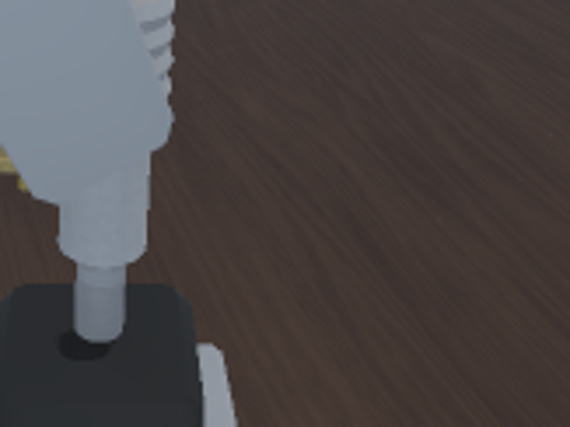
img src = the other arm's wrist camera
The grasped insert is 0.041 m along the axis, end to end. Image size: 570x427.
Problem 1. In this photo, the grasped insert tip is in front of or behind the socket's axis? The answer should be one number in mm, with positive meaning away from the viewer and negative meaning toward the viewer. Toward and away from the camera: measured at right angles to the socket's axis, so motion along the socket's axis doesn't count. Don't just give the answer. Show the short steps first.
Tip at (98, 327), socket at (83, 341)
Gap along the axis ≈ 0.2 mm
Pushed straight in, it lands at (98, 330)
Its miss has a component of 11.4 px away from the viewer
Scale that way ≈ 7.57 px/mm
Offset = 11.4 / 7.57 = 1.5 mm
Answer: 1.5
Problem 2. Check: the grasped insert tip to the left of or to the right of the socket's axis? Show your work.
Tip at (98, 327), socket at (83, 341)
Gap along the axis ≈ 0.2 mm
Pushed straight in, it lands at (98, 330)
Its miss has a component of 14.7 px to the right
Scale that way ≈ 12.74 px/mm
Offset = 14.7 / 12.74 = 1.2 mm
Answer: right
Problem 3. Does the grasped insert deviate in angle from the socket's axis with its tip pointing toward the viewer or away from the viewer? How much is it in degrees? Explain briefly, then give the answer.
If it were straight, the grasped insert would be seen about 57° from end-on
It's seen about 57° from end-on
Its tail end leans 57 - 57 = 0°
Answer: 0°
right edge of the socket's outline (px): (112, 341)
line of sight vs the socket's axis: 57°
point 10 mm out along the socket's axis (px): (83, 222)
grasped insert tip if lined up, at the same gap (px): (83, 339)
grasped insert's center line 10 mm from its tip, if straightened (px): (98, 209)
